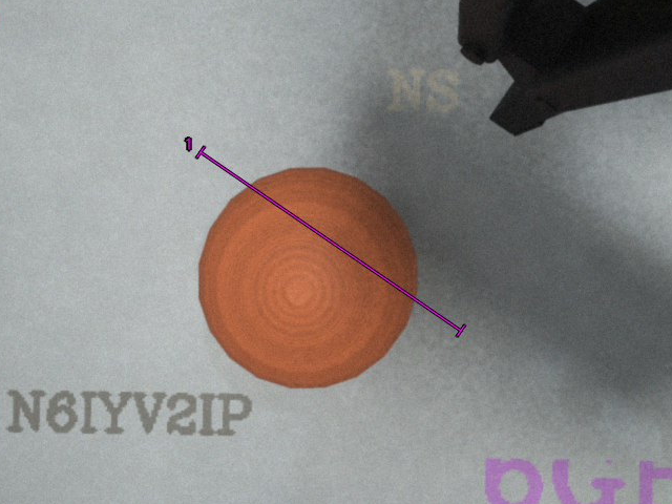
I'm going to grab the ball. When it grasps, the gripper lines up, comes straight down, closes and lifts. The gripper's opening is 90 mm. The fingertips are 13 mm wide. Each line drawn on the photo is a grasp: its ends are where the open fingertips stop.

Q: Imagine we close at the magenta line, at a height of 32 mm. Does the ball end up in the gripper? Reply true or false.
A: true
